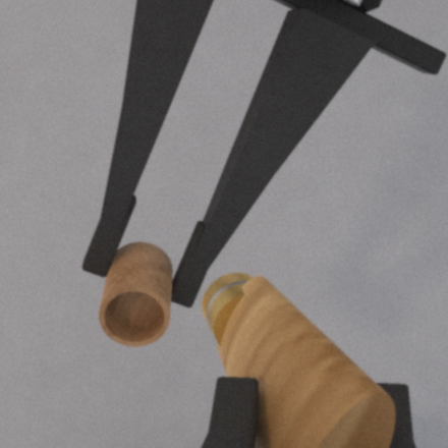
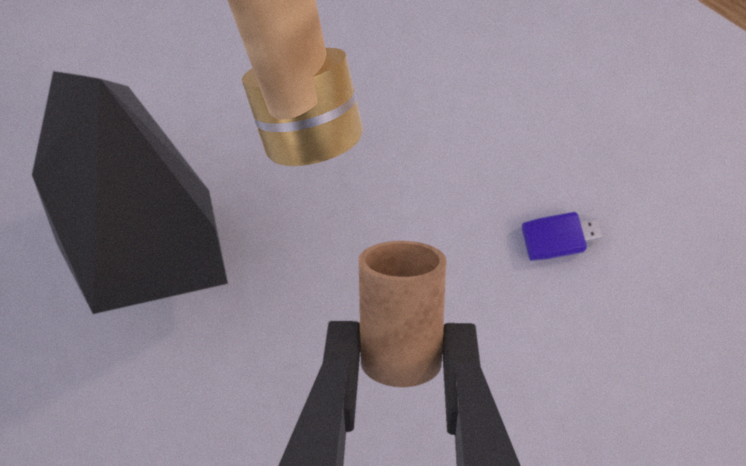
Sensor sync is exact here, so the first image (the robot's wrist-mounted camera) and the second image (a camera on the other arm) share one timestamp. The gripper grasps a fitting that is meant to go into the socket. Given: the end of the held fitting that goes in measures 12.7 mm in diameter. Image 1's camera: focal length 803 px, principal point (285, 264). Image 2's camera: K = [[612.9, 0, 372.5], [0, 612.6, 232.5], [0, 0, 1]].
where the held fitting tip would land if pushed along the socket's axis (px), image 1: (227, 231)
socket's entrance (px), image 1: (134, 317)
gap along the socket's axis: 31.3 mm
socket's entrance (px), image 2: (402, 259)
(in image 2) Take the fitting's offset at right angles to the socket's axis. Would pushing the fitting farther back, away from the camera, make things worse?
No
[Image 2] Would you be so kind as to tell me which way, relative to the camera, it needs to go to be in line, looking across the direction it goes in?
Away from the camera
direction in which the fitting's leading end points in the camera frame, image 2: [0.20, 0.83, 0.53]
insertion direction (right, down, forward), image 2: [0.01, 0.91, 0.41]
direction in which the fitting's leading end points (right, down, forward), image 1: [-0.32, -0.40, 0.86]
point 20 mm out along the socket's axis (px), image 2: (403, 158)
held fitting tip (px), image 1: (232, 300)
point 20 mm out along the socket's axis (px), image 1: (127, 365)
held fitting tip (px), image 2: (315, 143)
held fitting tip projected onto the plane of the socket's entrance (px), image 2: (325, 347)
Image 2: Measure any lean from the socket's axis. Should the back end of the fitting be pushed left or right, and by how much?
Right, 11°
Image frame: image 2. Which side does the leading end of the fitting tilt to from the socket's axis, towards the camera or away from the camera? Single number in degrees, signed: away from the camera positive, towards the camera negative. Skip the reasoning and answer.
8
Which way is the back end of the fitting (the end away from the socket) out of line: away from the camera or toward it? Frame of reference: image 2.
Toward it
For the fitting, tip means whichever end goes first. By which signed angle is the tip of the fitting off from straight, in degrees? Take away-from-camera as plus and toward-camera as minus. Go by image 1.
+5°
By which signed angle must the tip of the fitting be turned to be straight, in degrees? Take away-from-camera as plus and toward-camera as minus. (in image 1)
-5°
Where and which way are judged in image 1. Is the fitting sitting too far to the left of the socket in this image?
No
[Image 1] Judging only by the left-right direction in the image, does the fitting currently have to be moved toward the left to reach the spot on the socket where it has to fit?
Yes
